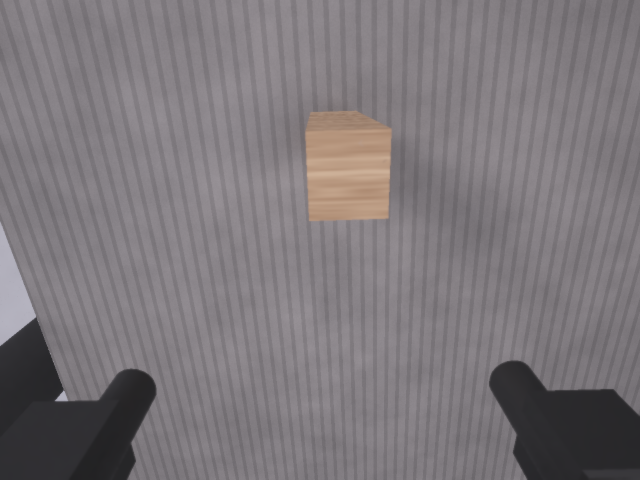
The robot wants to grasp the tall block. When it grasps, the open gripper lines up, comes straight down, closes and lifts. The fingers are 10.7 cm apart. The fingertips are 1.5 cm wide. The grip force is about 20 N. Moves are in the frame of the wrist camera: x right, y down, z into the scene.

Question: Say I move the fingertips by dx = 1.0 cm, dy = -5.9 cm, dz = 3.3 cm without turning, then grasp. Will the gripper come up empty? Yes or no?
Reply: No
